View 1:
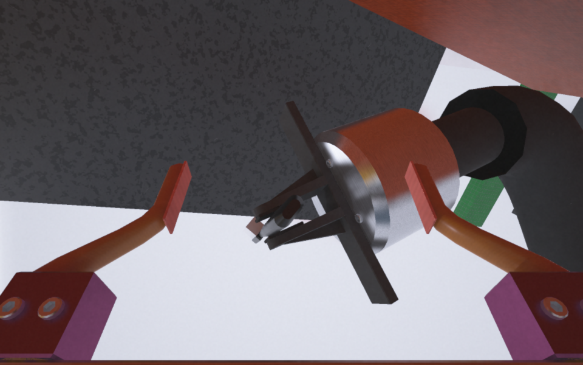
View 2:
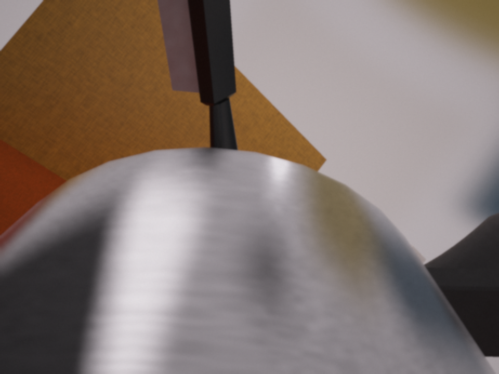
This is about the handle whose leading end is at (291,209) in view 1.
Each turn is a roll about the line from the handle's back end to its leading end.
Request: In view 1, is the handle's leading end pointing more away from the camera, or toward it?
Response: toward
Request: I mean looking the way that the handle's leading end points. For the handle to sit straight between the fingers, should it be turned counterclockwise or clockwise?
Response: counterclockwise
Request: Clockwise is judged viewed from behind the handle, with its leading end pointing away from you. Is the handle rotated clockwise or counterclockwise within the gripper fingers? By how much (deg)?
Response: 26 degrees clockwise
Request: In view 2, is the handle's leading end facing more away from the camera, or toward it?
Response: away
